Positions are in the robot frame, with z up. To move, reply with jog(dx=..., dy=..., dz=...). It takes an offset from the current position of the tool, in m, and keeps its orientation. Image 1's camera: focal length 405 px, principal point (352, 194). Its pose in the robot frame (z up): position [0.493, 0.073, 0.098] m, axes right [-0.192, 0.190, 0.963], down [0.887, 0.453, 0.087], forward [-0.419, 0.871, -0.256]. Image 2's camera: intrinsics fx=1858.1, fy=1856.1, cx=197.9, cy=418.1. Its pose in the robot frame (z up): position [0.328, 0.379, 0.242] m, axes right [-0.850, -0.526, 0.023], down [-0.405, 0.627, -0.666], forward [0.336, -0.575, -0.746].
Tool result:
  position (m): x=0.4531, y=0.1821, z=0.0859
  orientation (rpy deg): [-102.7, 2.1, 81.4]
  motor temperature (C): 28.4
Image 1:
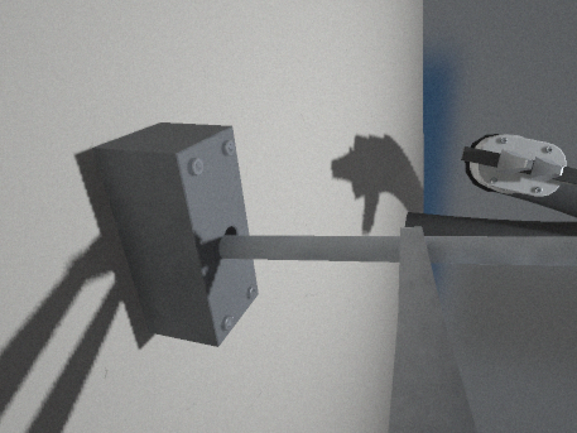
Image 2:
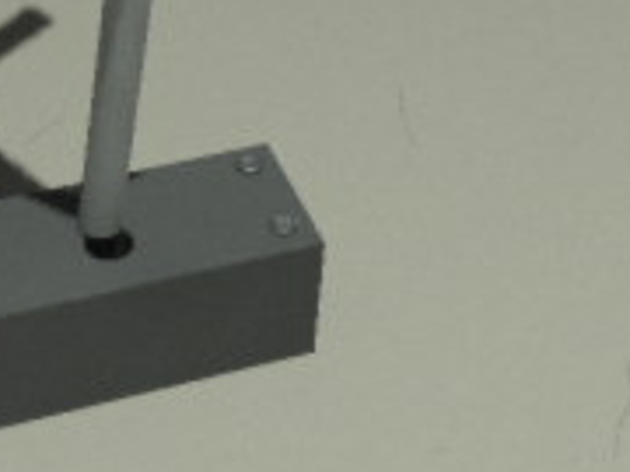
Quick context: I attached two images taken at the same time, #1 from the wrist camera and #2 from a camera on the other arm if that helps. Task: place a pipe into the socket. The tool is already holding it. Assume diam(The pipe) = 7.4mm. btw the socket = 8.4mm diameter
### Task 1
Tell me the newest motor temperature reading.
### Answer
28.4 C
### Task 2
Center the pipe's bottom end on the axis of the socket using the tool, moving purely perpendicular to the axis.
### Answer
jog(dx=-0.0036, dy=0.0025, dz=0.0000)
